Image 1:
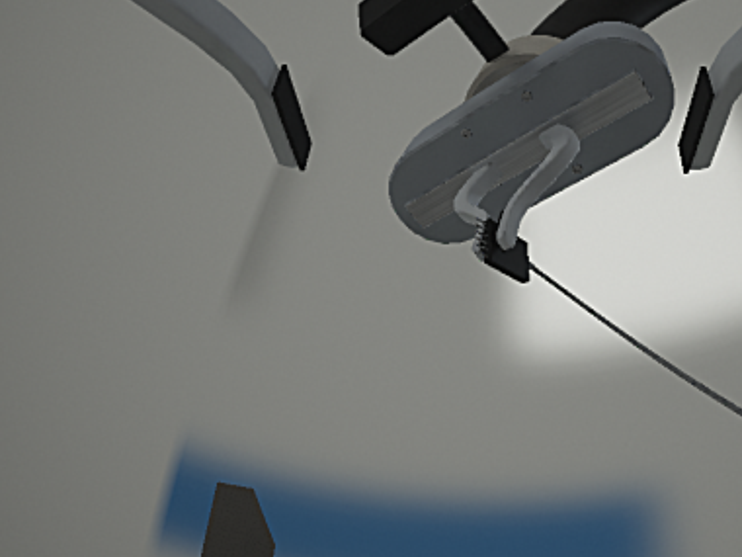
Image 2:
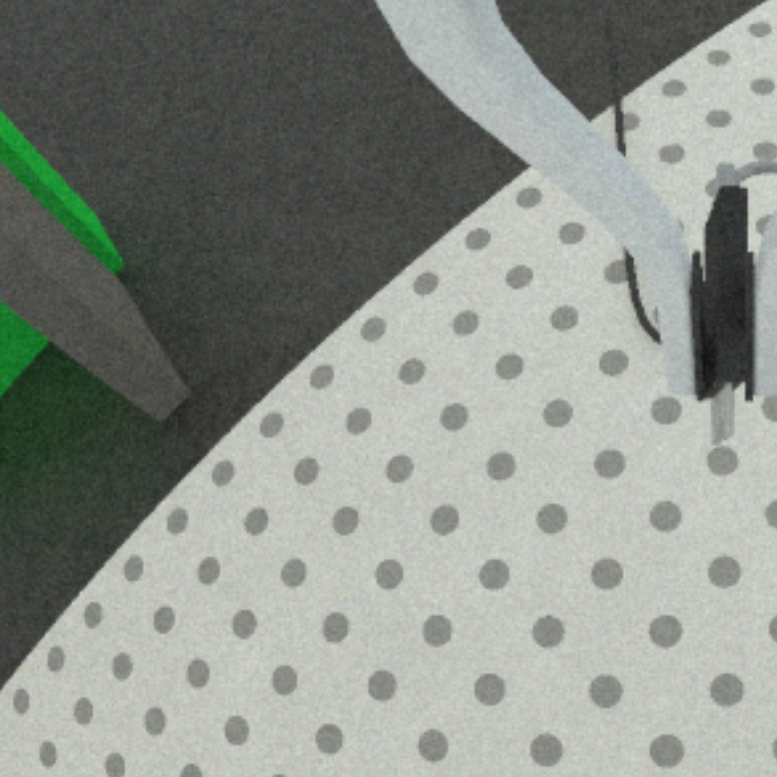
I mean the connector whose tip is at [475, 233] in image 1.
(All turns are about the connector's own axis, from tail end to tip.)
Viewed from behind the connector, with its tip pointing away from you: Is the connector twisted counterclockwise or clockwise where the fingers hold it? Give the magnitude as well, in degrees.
Counterclockwise, 10°
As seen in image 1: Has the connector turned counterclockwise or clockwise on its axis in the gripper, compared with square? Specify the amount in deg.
Clockwise, 10°
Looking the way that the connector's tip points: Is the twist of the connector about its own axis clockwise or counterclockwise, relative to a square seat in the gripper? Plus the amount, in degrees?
Counterclockwise, 10°
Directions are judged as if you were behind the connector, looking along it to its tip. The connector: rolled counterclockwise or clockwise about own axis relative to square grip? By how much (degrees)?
Counterclockwise, 10°
